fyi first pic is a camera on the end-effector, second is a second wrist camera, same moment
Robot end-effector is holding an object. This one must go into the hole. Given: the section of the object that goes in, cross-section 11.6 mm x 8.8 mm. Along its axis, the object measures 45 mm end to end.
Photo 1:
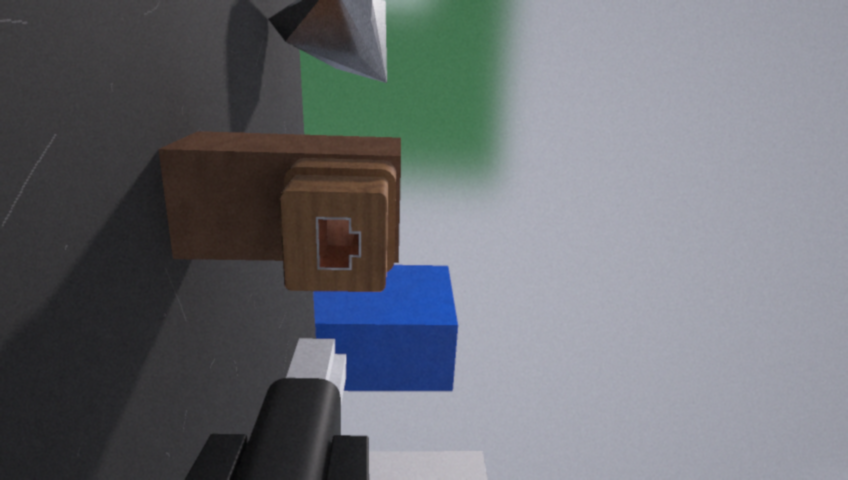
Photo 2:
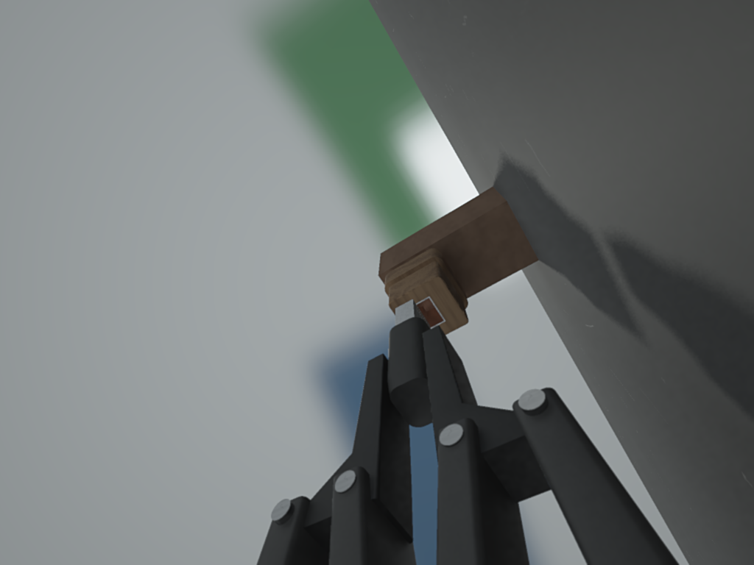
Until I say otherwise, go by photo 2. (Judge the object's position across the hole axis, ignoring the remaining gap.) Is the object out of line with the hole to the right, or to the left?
left
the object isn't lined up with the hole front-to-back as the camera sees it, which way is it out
forward, toward the camera
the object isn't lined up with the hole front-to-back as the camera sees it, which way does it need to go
back, away from the camera
